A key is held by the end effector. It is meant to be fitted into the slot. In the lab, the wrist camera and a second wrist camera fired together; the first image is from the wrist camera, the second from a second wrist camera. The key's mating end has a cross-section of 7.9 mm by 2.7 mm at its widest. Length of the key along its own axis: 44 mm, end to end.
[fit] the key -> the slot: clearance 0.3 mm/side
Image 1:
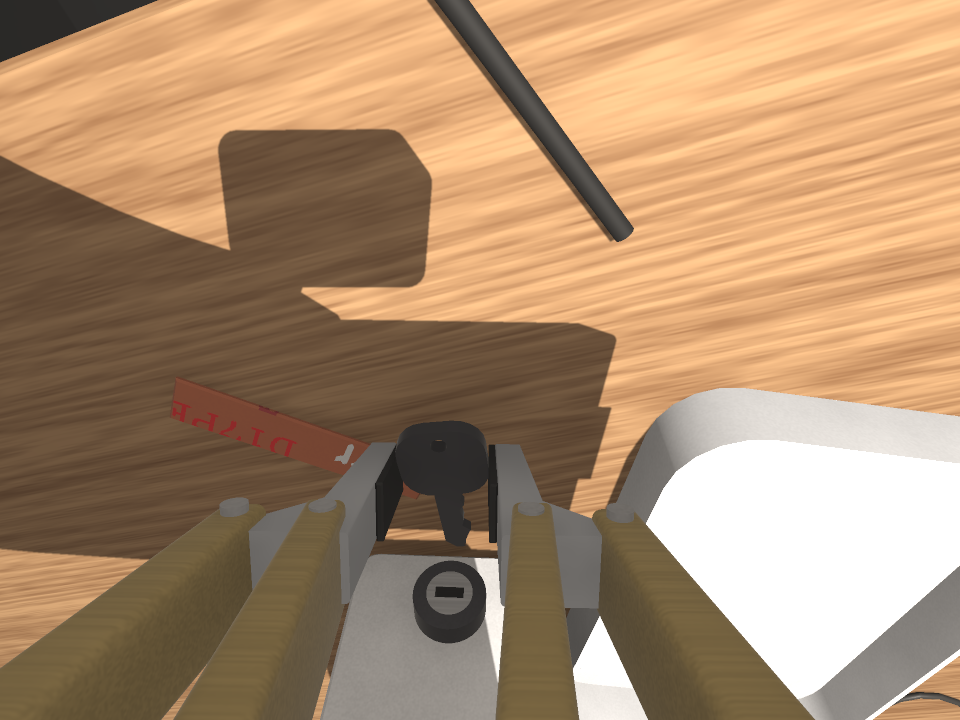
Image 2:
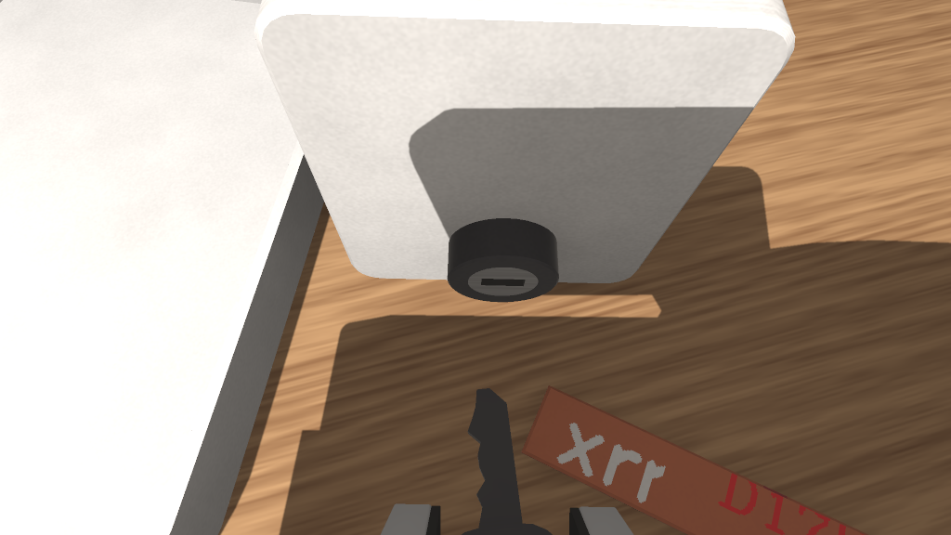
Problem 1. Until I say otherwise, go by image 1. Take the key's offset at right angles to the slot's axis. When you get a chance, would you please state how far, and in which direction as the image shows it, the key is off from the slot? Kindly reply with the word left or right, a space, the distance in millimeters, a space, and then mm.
right 3.9 mm

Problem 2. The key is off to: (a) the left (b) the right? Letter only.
b

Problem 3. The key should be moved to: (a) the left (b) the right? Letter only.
a

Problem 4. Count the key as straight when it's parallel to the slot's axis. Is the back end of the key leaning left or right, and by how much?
Left, 6.9°

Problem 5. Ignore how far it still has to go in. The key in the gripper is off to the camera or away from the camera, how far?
Away from the camera, 2.1 mm.

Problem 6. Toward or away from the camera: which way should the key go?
Toward the camera

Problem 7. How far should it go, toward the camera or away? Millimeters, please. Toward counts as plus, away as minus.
+2.1 mm
